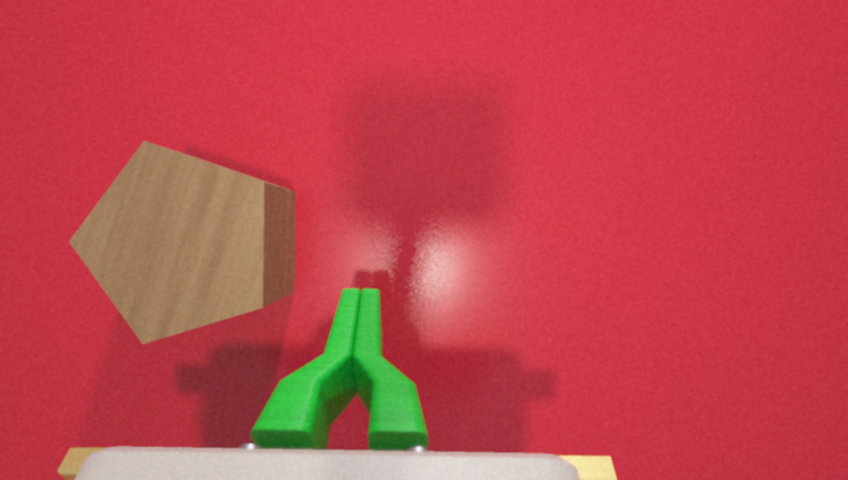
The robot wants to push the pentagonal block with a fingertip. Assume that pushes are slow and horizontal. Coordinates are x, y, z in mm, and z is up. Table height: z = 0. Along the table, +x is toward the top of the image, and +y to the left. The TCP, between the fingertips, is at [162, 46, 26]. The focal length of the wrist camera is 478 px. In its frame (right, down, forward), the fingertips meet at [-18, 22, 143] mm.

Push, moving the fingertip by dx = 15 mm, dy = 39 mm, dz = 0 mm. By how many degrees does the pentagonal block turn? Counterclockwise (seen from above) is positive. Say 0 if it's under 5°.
0

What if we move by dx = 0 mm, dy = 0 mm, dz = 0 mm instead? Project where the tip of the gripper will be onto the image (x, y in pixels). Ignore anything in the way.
[362, 312]

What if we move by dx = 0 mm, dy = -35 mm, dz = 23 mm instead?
[490, 328]
